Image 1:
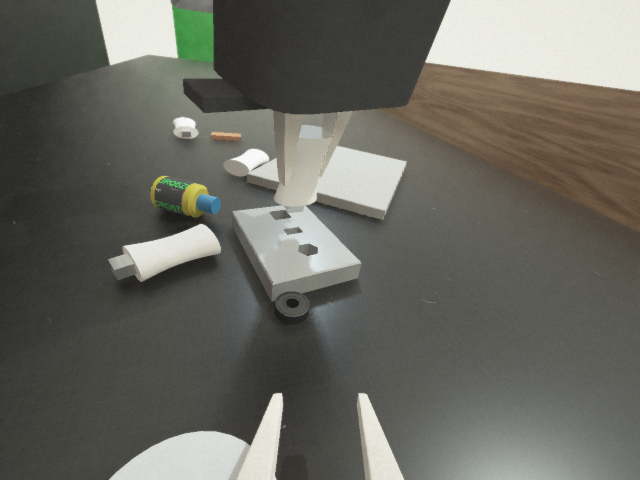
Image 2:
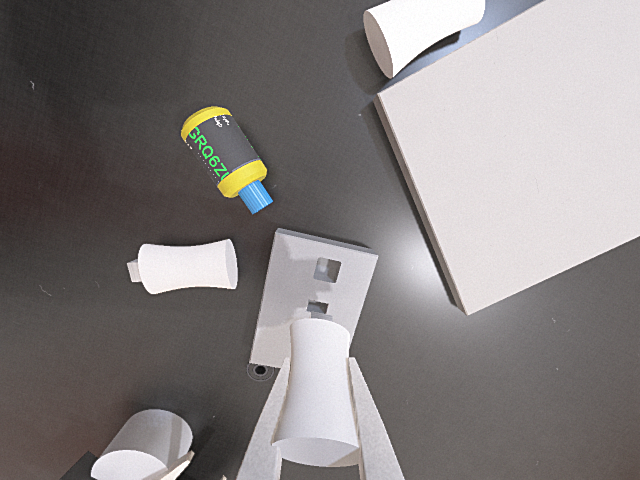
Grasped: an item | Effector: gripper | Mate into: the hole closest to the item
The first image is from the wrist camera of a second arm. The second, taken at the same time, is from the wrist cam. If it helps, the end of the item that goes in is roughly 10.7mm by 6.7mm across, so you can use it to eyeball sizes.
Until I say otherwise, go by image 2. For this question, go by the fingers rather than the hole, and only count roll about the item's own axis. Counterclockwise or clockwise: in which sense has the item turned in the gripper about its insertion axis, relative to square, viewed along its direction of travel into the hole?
Clockwise
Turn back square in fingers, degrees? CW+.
-15°
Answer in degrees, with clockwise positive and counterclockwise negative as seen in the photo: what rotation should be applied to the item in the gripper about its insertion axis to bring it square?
-15°
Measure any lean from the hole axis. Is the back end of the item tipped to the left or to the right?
left
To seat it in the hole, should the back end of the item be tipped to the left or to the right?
right
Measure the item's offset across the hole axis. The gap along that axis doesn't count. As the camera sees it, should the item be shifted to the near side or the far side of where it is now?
the far side
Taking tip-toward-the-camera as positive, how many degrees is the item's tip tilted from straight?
11 degrees
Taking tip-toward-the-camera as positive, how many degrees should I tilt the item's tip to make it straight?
-11 degrees
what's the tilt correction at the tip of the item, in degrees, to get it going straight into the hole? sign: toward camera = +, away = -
-11°
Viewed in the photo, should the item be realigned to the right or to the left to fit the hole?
Left
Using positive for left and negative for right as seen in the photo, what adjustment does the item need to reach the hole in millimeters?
+1.0 mm
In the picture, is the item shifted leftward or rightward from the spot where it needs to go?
It's shifted rightward.
